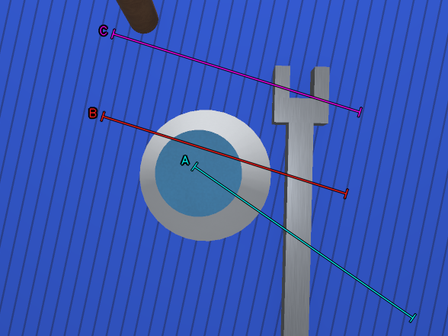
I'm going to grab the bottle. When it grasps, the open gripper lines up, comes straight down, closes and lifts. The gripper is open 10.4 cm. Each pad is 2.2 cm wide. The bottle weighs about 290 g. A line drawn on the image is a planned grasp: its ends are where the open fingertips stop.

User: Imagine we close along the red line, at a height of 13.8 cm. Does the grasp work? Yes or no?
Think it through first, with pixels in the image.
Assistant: Open fingertips: (102, 116) and (346, 193)
Way in: clear.
The fingers overlap it by 2.6 cm from their tips.
Width at the pads: 2.8 cm
Once gripped, the pads press on it head-on.
Weight: about 290 g
Center of mass: (208, 176), 0.7 cm horizontally from the middle of where it's gripped
The pads can hold that.
Answer: Yes
